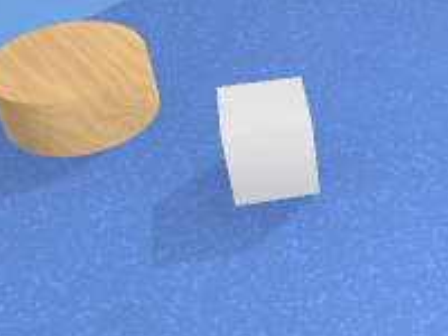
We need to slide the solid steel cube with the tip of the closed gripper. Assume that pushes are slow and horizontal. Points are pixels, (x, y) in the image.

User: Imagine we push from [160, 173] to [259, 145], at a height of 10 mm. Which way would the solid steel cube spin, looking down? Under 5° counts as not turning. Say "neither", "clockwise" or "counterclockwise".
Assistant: clockwise

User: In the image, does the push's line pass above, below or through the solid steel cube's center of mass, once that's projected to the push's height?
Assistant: Above it

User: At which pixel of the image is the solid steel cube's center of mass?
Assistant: [268, 140]

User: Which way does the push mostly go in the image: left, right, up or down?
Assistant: right
